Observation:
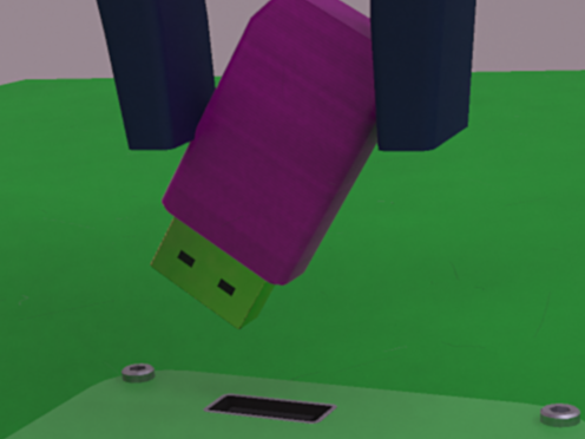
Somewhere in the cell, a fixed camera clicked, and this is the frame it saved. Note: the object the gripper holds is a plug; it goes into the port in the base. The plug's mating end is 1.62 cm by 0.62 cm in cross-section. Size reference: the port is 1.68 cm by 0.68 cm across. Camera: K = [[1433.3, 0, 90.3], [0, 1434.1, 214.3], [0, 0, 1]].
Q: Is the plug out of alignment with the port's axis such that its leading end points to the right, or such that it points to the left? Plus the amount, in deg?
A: 28° left
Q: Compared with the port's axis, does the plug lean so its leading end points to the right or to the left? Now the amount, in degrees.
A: 28° left
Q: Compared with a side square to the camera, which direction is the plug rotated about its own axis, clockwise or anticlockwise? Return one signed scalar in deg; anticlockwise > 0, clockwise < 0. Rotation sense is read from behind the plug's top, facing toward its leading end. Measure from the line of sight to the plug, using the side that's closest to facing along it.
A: -16
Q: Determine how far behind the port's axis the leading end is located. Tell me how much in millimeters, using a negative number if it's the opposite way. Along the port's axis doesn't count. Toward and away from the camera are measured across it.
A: 4.8
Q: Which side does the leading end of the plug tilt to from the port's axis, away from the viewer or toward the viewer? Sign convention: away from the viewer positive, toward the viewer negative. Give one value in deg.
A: 17
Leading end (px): [203, 292]
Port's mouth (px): [269, 408]
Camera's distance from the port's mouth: 20.7 cm
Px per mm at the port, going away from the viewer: 2.4
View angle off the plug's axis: 61°
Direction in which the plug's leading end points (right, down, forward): [-0.37, 0.80, 0.47]
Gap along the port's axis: 16.4 mm
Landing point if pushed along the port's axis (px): [211, 400]
